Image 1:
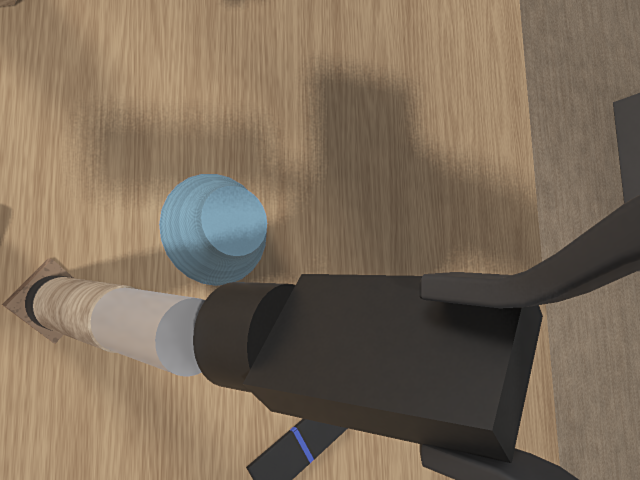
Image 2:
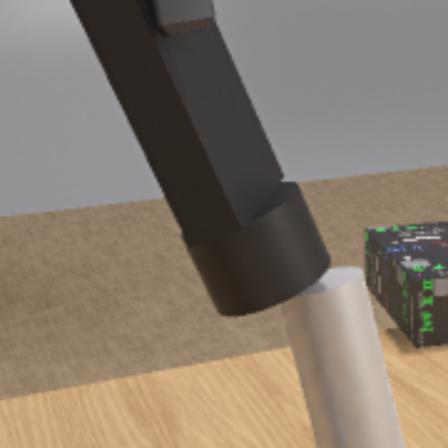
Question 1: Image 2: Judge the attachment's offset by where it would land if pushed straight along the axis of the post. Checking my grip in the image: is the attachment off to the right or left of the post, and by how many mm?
Left, 9.8 mm

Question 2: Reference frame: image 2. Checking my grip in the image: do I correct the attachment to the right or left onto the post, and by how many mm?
Right, 9.8 mm

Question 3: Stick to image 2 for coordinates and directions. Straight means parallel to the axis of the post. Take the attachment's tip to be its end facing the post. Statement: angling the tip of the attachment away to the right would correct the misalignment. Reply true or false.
false

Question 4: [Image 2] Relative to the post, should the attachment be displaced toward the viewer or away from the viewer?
Away from the viewer

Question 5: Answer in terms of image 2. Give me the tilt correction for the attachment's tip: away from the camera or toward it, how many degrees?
Toward the camera, 5°

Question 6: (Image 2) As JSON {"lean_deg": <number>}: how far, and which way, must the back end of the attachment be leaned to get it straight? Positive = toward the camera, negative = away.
{"lean_deg": -5}
